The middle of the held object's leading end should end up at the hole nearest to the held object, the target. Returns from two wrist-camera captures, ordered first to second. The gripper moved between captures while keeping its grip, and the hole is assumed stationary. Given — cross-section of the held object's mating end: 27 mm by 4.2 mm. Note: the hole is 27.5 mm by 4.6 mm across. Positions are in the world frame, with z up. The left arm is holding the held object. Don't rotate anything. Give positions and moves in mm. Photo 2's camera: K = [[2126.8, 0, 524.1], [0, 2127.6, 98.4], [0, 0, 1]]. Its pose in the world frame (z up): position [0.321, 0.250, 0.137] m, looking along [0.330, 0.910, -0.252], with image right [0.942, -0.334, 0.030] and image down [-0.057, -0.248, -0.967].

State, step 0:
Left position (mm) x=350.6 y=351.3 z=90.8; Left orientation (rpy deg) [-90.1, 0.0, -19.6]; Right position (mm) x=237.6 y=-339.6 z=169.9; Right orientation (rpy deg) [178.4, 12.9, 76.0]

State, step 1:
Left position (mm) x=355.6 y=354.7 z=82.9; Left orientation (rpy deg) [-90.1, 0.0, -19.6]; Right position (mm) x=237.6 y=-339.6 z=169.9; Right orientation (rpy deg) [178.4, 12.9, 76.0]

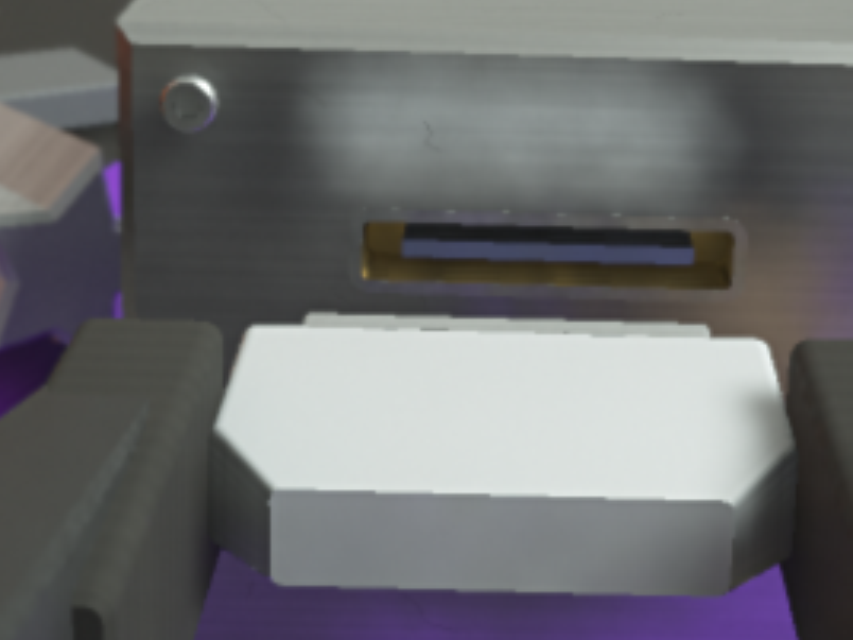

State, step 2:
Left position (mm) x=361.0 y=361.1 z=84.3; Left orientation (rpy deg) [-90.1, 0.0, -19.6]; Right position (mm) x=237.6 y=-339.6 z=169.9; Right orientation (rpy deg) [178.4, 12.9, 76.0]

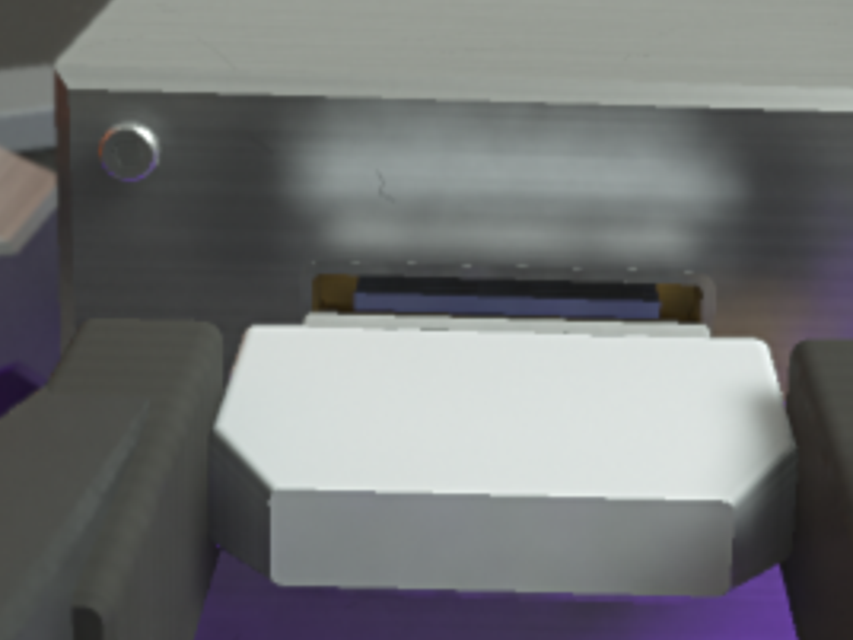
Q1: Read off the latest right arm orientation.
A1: [178.4, 12.9, 76.0]
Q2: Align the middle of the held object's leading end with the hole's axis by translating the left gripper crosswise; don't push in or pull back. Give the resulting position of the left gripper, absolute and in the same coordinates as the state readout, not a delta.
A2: x=361.0 y=361.1 z=84.2
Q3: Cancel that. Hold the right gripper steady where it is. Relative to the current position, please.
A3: x=0.0 y=0.0 z=0.0
